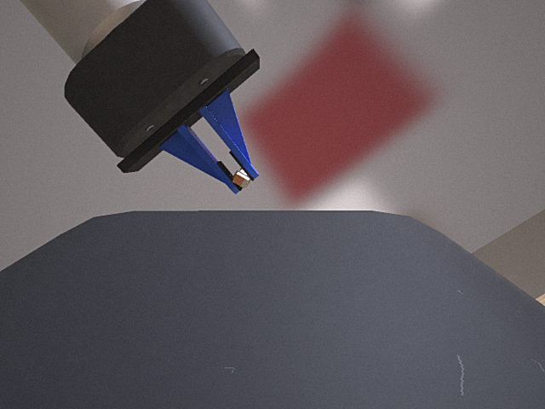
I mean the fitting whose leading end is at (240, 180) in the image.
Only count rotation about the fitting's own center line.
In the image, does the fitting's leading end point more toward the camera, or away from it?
Toward
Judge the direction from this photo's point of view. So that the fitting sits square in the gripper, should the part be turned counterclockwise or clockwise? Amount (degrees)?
Clockwise, 20°
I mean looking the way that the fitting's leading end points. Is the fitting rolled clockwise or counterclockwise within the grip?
Clockwise
